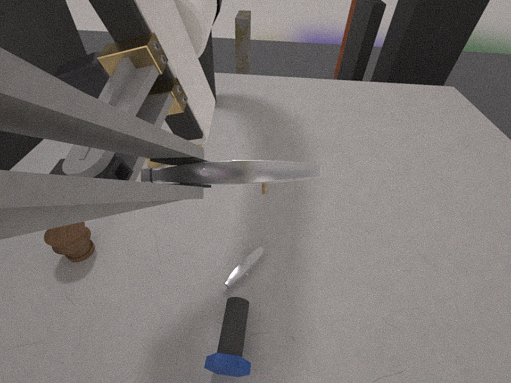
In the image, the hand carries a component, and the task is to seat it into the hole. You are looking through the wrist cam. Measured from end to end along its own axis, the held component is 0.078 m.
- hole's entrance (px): (122, 172)
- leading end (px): (145, 175)
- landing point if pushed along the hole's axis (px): (125, 176)
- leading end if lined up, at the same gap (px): (143, 172)

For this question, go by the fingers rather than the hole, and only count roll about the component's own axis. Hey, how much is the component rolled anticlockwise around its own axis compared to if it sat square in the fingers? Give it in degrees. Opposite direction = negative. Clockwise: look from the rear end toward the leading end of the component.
1.9

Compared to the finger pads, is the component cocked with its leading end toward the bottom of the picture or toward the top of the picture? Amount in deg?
down, 0.8 degrees

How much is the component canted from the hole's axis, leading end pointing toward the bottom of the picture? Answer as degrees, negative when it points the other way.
0.8

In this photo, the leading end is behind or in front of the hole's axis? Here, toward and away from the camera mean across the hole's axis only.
behind

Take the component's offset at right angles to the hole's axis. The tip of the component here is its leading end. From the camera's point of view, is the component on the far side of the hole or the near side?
The far side
